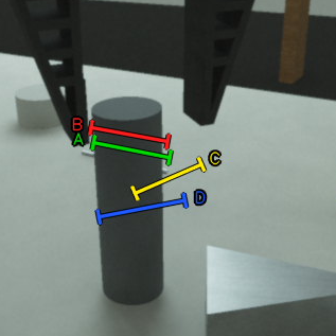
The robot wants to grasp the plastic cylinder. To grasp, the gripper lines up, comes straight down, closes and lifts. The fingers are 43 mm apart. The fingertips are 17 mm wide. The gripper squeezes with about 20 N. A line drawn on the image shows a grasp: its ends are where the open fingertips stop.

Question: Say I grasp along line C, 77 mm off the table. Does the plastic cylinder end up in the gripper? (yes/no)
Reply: no
